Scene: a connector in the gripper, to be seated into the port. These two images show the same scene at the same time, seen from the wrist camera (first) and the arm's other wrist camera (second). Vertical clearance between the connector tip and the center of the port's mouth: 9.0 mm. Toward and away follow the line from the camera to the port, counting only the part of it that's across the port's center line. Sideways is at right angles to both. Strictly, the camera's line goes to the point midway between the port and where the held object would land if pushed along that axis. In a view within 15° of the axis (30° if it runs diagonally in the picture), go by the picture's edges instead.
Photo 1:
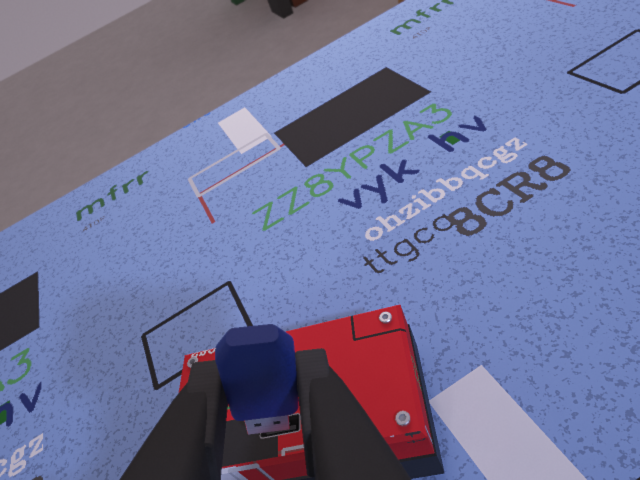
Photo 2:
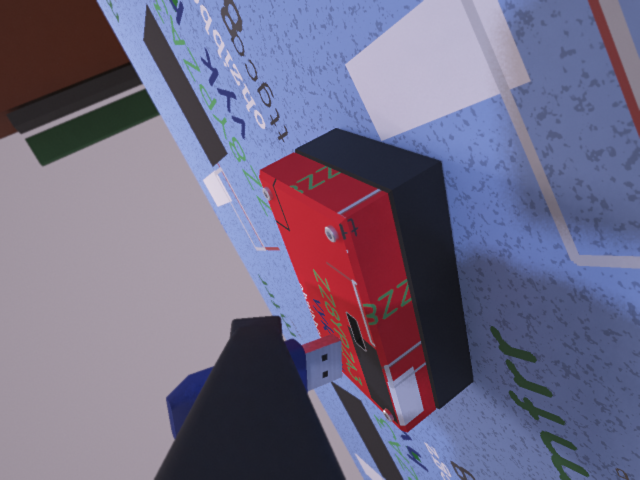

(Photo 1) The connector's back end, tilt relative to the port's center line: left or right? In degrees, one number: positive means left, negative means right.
-14

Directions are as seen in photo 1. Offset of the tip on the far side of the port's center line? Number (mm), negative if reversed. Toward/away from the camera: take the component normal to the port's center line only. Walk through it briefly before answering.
Photo 1: tip at x=268, y=424, port at x=280, y=425
Photo 2: tip at x=337, y=355, port at x=356, y=331
Let g be the gap along the axis, d the offset away from photo 1's camera, and s the offset to the right in photo 1
s ≈ -2.1 mm
In photo 1 it looks 2.6 mm out along the axis: 0.53 g + 0.84 d + 0.01 s = 2.6
In photo 2 it looks 7.9 mm out along the axis: 0.96 g + 0.29 d - 0.03 s = 7.9
Solving: g = 8.9 mm, d = -2.5 mm
Answer: -2.5
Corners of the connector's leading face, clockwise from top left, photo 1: x=247, y=419, x=288, y=414, x=289, y=429, x=247, y=434
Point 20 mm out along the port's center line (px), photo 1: x=253, y=397
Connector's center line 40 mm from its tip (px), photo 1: x=255, y=350
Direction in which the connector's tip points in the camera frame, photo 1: [0.00, 0.70, 0.72]
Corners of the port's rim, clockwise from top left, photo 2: x=346, y=311, x=356, y=320, x=366, y=351, x=356, y=342
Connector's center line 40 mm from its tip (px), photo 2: x=198, y=409
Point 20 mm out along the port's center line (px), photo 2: x=299, y=371
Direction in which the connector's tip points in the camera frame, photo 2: [0.85, -0.21, 0.49]
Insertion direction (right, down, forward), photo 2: [0.81, -0.49, 0.33]
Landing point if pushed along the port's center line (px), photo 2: x=363, y=337
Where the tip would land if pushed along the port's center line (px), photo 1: x=280, y=436

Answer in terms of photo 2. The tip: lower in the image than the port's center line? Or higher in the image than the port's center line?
Lower

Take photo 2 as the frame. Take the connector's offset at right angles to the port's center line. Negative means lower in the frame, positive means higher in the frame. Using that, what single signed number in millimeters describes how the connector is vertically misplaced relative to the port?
-2.4 mm
